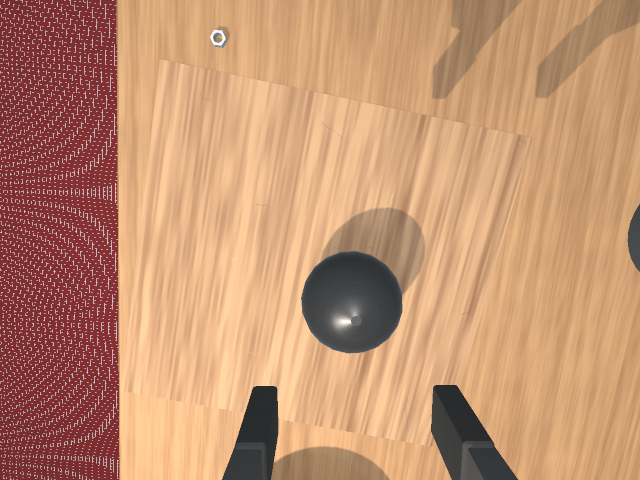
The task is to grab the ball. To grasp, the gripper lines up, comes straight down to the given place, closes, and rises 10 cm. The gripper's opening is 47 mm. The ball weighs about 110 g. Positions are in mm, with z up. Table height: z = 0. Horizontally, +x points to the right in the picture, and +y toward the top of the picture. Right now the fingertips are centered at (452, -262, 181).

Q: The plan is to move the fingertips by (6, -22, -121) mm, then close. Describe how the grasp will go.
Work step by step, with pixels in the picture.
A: Open fingertips: (309, 321) and (383, 320)
Their height above the table: 60 mm
Way in: a finger hits the ball at (385, 320).
Answer: A finger hits the ball on the way in.
